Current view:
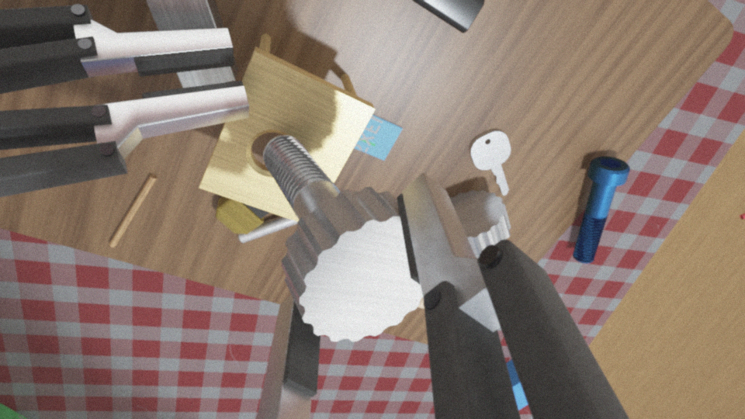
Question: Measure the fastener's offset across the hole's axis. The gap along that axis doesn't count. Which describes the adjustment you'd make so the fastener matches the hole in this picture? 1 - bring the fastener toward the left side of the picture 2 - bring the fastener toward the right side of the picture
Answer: 1
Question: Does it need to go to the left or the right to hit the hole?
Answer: left
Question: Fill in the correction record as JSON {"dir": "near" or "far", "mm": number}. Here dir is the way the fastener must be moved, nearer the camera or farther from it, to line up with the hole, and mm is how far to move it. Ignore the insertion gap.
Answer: {"dir": "far", "mm": 2}
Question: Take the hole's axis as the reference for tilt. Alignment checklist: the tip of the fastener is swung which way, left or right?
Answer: left
